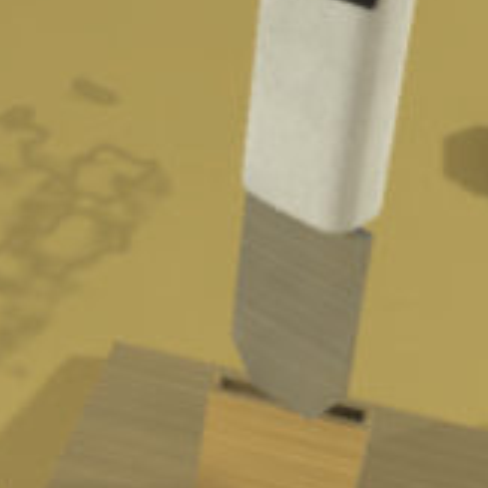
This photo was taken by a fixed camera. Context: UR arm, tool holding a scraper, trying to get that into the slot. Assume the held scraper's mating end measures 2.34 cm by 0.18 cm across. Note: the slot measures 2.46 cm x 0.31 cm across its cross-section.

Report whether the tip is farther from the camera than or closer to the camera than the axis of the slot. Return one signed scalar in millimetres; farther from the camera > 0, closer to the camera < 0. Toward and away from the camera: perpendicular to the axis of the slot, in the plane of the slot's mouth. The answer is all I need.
-3
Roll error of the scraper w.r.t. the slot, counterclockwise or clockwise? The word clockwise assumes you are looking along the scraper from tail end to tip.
Clockwise
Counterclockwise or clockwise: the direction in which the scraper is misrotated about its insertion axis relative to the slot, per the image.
clockwise
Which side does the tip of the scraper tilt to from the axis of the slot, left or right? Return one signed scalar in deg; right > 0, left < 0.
2
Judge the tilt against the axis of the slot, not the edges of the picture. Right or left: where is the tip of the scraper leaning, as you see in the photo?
right
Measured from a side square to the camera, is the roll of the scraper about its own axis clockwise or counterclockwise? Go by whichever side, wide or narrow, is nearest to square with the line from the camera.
Clockwise
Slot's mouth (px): [291, 399]
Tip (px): [283, 402]
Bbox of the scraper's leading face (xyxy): [252, 383, 314, 421]
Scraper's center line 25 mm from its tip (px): [299, 281]
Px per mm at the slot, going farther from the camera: 3.8
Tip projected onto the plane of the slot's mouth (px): [281, 410]
